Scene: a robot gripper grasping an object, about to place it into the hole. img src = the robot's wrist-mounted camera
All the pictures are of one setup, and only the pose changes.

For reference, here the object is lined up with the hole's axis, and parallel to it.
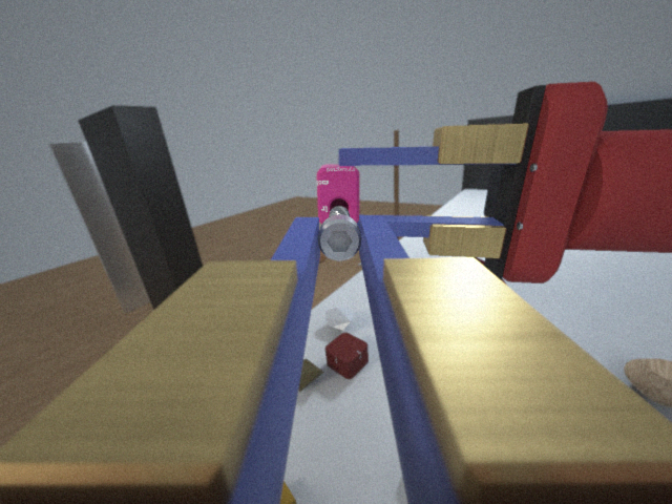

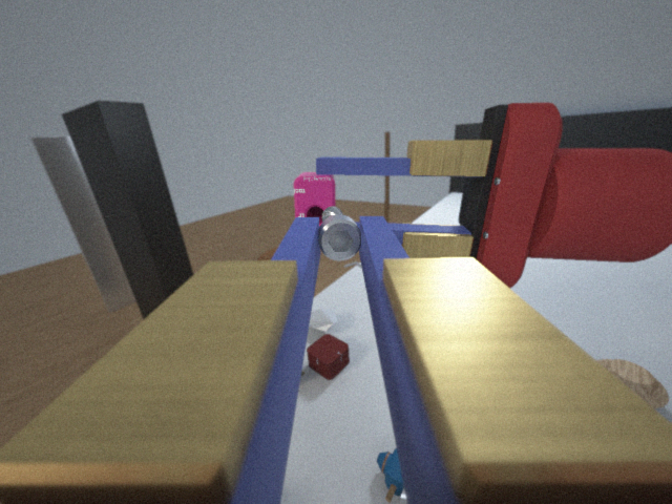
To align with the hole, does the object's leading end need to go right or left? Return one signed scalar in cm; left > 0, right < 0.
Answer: 1.08
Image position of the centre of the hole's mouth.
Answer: [315, 216]
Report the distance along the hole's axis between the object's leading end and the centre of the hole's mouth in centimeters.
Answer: Unclear when looking along the axis: probably 1.50 to 3.40 cm. A side view would settle it.
